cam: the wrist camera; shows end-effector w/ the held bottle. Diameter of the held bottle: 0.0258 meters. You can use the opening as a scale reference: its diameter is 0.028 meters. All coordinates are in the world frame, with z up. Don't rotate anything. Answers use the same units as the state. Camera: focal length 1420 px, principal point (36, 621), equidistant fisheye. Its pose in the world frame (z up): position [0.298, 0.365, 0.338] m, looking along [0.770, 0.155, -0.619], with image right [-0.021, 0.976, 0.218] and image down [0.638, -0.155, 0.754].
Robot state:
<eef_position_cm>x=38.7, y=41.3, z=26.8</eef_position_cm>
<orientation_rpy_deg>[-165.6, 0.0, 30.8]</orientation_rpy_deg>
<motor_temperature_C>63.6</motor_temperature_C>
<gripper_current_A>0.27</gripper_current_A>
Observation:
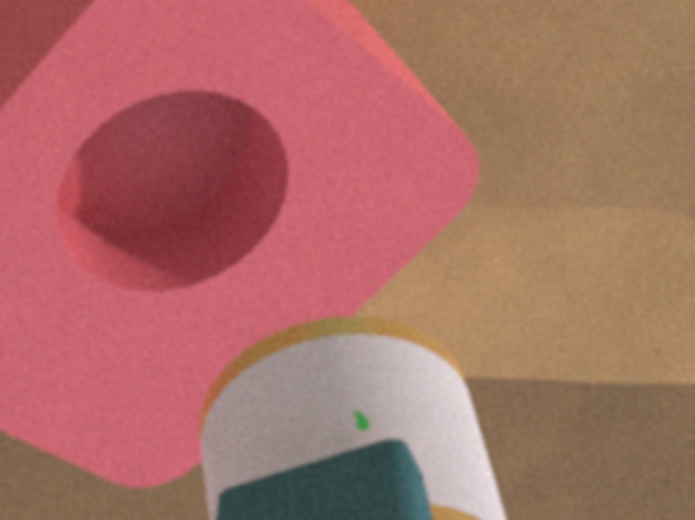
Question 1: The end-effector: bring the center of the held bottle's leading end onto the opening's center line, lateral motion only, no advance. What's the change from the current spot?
x=0.2, y=-0.3, z=0.0
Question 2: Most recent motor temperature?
63.6 C
